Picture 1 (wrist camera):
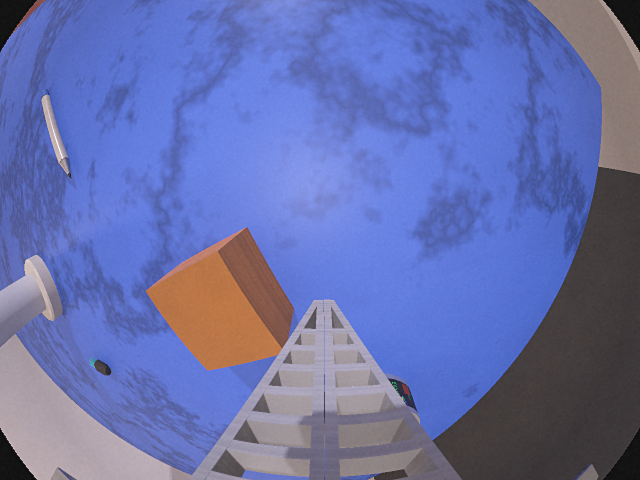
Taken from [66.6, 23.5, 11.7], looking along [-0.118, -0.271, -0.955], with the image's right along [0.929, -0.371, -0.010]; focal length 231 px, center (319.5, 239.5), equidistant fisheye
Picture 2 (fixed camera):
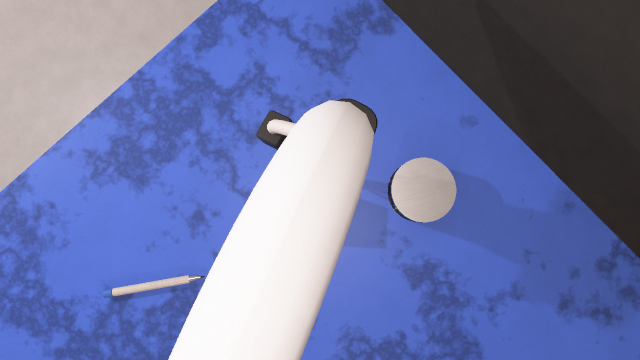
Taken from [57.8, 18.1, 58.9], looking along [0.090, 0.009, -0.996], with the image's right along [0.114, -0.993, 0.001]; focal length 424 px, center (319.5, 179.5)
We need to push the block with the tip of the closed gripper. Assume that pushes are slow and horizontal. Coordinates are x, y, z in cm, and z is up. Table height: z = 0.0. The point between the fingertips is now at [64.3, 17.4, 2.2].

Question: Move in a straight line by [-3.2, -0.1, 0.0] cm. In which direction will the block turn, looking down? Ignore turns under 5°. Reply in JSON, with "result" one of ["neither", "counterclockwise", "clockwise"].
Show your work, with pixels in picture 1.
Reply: The push goes from [323, 308] to [268, 327].
In picture 1, it goes mostly left.
The center of mass is at [223, 302].
The push's line passes below the center of mass.
Pushing left, below the center of mass, turns it clockwise.
Answer: {"result": "clockwise"}
